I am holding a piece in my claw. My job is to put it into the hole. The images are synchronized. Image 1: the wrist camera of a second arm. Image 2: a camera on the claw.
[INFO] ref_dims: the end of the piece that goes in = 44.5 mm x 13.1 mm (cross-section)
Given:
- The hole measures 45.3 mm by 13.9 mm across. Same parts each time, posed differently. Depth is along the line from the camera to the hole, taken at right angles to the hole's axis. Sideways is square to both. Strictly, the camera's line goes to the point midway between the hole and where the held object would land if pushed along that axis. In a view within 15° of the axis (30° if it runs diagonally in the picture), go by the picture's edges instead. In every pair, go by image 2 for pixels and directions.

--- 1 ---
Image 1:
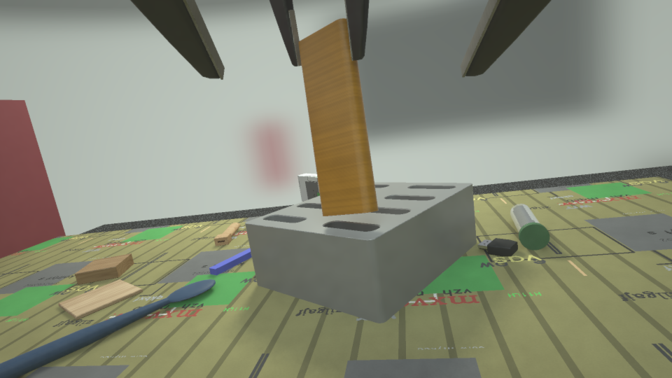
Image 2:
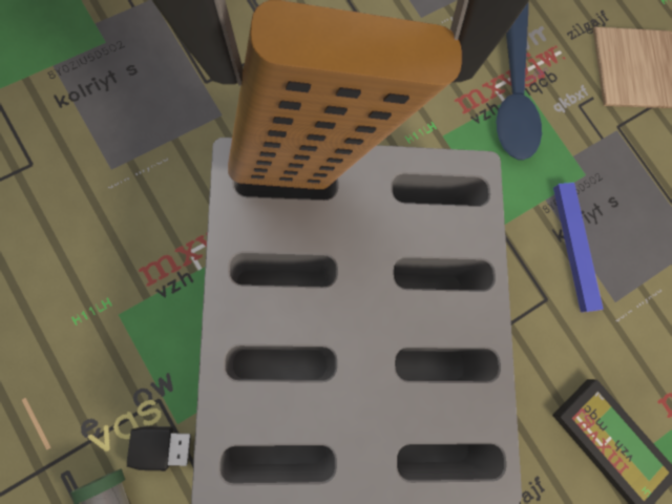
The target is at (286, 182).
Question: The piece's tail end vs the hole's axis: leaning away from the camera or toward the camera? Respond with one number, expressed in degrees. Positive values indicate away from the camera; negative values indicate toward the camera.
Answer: -8

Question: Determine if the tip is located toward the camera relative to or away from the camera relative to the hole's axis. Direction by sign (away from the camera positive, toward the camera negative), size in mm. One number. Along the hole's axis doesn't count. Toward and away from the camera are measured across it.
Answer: +1.8

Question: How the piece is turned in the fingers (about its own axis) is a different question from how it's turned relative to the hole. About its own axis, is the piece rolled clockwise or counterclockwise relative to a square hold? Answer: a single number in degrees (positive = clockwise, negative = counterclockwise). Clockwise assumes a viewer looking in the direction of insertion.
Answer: +2
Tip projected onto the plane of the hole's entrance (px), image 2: (280, 178)

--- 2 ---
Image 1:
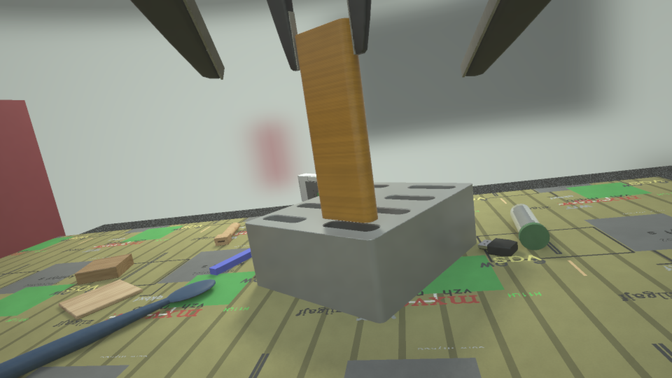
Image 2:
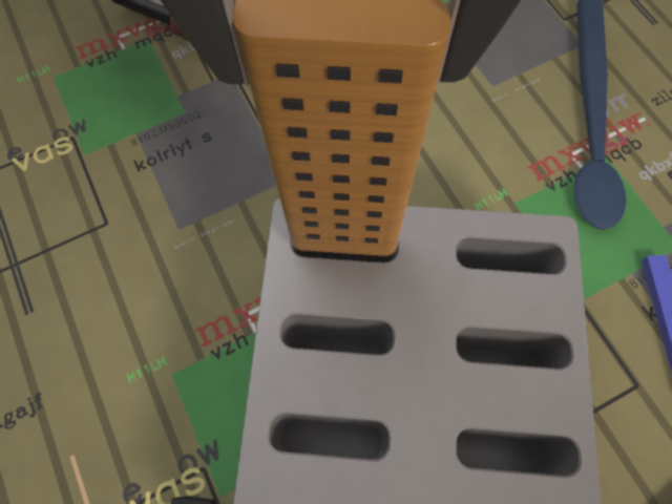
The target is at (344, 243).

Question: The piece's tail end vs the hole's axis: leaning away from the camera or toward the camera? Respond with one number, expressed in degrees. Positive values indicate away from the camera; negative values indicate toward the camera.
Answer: 0

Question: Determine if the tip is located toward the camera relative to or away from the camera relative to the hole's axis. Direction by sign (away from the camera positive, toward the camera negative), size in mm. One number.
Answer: +0.2

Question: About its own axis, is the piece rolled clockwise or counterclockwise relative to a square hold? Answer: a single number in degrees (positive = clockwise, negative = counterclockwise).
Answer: +5
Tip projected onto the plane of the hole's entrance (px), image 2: (344, 243)

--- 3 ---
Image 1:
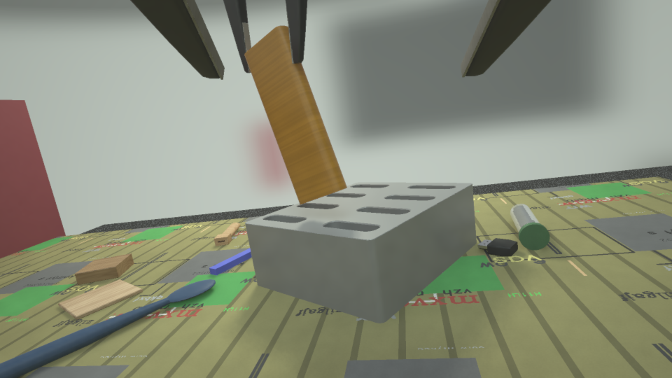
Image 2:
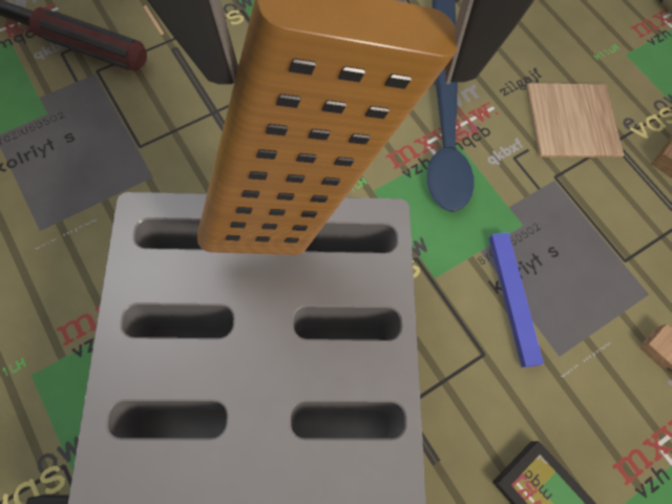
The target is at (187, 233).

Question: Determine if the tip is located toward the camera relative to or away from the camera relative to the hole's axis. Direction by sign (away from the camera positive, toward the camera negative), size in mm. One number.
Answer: -20.5

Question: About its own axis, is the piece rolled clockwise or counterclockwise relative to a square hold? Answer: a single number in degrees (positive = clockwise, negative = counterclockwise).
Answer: -5
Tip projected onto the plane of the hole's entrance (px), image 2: (257, 254)

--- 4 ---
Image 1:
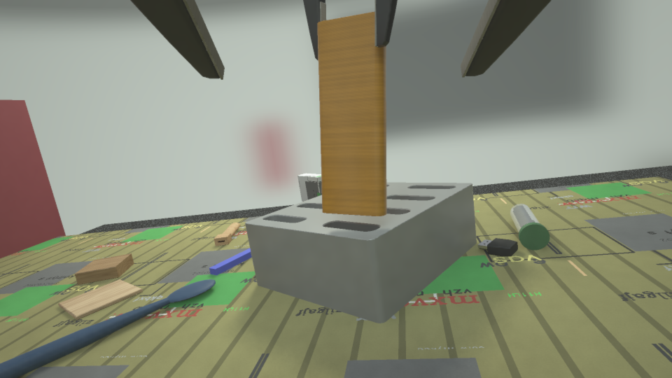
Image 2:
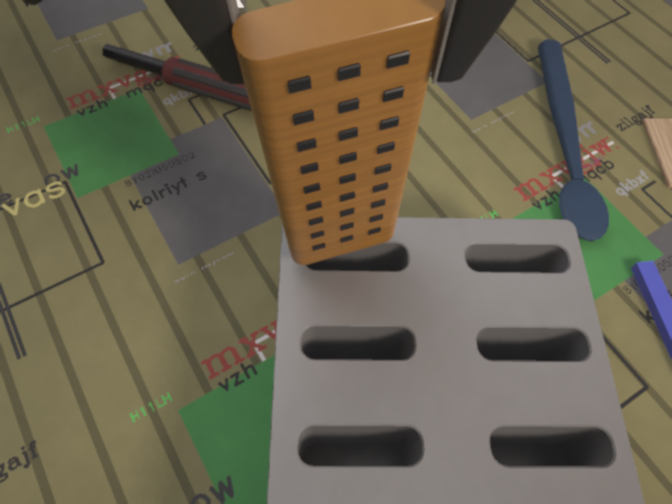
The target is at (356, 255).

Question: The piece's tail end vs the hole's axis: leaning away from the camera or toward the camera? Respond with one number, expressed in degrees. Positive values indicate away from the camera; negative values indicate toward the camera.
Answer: -8

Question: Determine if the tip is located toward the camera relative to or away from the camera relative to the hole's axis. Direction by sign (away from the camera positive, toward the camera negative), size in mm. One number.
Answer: +1.6

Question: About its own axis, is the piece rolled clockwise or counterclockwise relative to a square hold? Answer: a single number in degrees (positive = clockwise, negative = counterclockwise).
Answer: -17
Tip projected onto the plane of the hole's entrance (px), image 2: (340, 251)

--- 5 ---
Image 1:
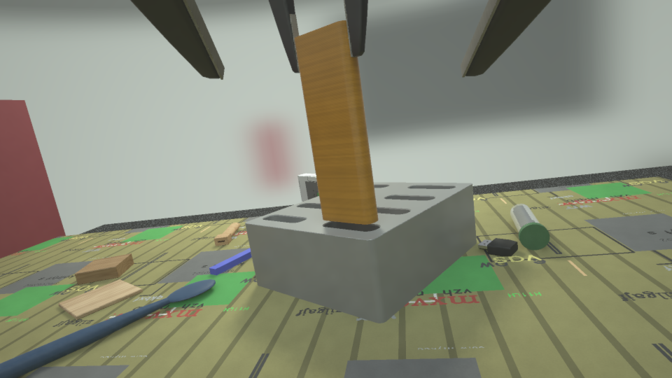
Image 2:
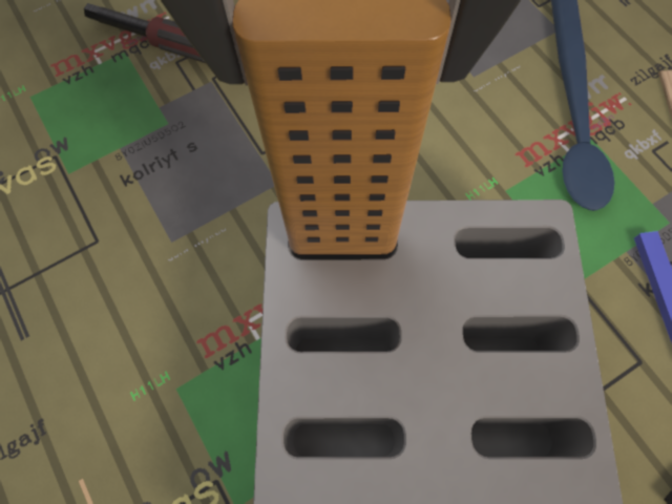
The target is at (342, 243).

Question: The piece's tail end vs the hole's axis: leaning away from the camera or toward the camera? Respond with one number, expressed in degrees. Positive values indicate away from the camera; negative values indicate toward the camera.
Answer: 0

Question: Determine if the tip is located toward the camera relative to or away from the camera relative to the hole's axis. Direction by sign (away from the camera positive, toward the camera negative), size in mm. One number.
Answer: 0.0

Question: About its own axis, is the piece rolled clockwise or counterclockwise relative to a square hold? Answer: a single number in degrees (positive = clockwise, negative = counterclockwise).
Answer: 0
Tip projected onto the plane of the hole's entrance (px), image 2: (342, 243)
